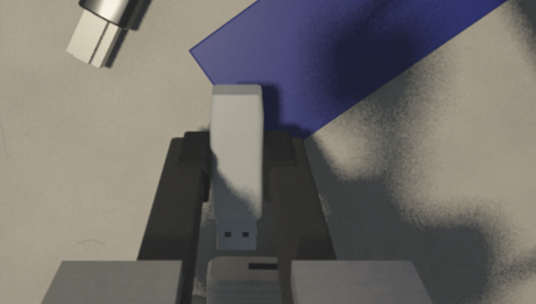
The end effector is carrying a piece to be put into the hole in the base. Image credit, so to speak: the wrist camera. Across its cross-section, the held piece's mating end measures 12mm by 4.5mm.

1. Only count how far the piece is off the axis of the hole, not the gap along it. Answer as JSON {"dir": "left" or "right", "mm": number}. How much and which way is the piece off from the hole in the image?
{"dir": "left", "mm": 10}

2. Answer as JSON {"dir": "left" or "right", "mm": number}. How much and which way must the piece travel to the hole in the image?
{"dir": "right", "mm": 10}

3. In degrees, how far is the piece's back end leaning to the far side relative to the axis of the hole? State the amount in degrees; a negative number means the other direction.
-12

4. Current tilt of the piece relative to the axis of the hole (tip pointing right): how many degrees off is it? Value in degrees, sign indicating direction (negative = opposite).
0

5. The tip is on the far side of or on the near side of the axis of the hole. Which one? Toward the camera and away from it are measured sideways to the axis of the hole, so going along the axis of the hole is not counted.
Near side
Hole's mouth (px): [268, 266]
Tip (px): [236, 246]
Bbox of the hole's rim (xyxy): [248, 263, 287, 269]
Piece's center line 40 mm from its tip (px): [236, 124]
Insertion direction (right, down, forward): [-0.01, 0.98, 0.21]
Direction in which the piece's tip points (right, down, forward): [0.00, 0.92, 0.40]
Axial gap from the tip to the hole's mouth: 9 mm
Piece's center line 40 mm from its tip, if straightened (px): [238, 117]
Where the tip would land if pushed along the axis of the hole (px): [236, 273]
